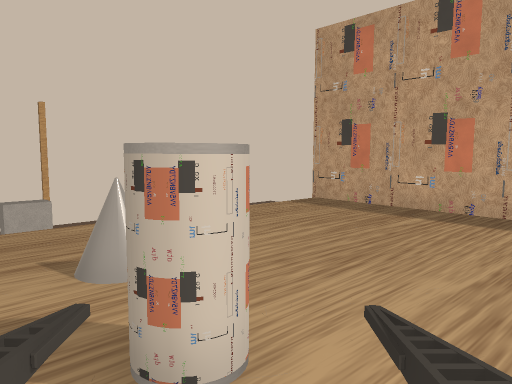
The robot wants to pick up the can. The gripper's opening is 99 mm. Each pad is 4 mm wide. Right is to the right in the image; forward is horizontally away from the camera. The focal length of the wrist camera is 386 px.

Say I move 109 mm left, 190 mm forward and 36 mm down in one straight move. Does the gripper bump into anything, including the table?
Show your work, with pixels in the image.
Path of the gripper's tip: [227, 310] to [116, 259]
Height above the table: 61 mm to 25 mm
After 88 mm, a finger hits the can at [248, 283].
Answer: Yes
